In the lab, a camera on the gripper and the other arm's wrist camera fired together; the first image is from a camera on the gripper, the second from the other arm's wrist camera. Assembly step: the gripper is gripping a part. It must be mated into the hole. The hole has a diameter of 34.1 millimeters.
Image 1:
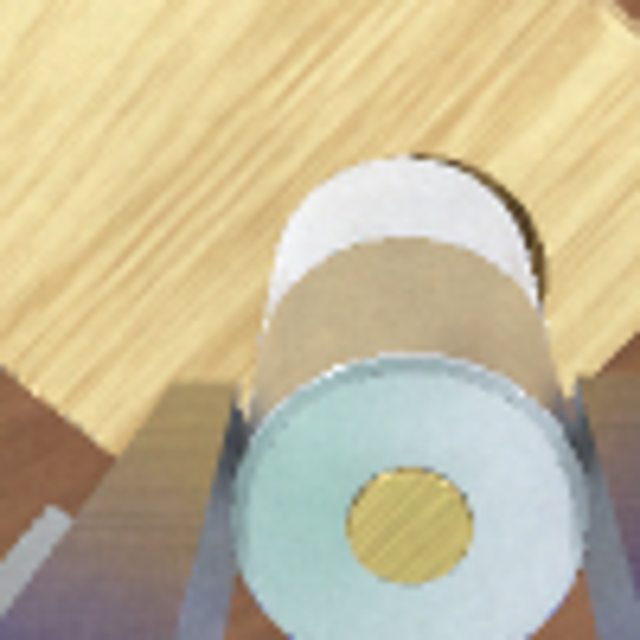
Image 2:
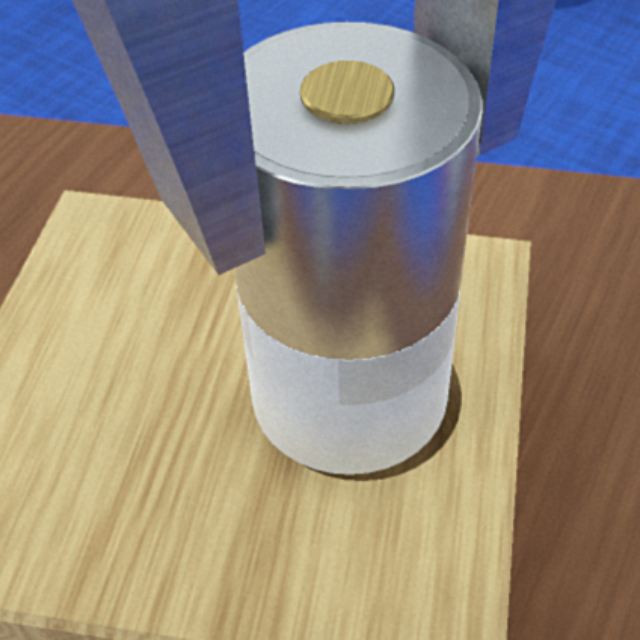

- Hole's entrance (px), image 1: [416, 279]
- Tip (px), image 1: [401, 278]
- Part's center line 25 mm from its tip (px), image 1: [404, 358]
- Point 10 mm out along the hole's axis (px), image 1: [417, 308]
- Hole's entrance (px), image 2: [362, 393]
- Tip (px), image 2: [349, 390]
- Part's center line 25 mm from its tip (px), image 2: [349, 291]
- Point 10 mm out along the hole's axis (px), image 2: [361, 357]
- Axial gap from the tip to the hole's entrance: 1.5 mm
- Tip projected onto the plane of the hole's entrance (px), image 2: [350, 395]
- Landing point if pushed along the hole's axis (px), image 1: [401, 274]

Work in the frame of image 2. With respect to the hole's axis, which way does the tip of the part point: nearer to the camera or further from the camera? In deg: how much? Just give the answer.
0°

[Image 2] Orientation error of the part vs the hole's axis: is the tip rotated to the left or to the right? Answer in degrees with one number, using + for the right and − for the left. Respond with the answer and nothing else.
-1
